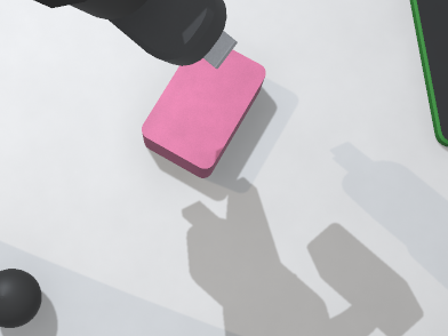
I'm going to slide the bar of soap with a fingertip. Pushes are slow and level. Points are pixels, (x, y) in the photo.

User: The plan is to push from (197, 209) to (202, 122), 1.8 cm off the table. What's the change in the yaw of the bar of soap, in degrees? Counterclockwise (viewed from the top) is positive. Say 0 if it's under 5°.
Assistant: 0
